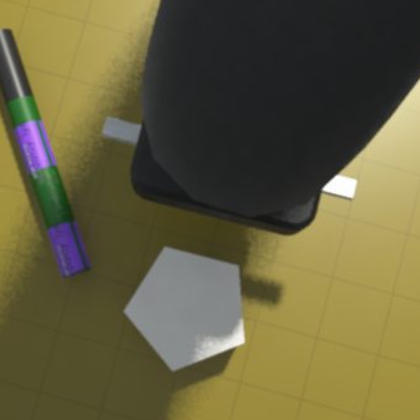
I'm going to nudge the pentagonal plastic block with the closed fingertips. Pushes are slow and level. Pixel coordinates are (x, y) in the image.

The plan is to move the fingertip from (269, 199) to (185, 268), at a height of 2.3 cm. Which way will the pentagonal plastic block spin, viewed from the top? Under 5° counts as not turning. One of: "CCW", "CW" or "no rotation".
CCW
